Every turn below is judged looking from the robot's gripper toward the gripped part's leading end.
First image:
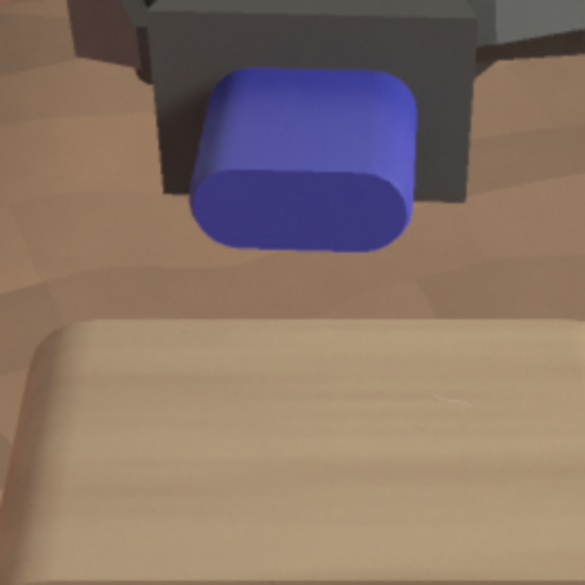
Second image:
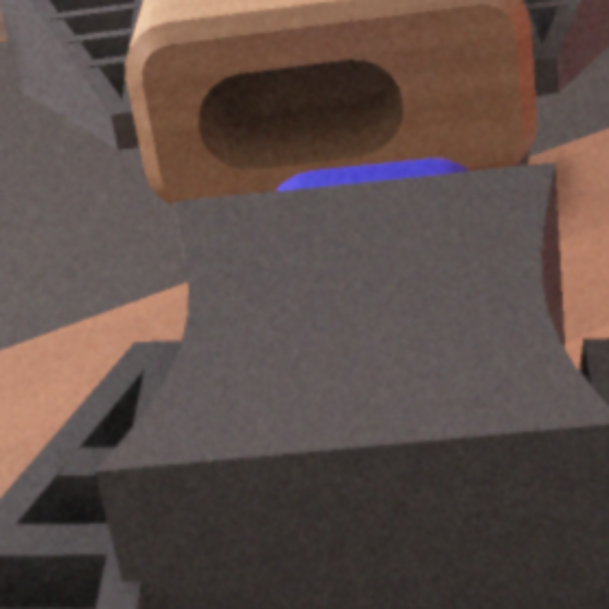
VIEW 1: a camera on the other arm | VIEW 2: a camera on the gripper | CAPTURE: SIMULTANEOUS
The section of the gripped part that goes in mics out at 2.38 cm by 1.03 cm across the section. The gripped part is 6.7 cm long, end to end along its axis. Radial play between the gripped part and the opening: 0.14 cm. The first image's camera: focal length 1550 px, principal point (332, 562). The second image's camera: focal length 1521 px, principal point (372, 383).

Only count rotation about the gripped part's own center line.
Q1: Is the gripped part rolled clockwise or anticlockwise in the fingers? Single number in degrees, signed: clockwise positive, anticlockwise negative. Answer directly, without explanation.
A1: -5.9
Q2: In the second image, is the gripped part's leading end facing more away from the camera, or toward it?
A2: away
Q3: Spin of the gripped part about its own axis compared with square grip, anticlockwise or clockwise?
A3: anticlockwise
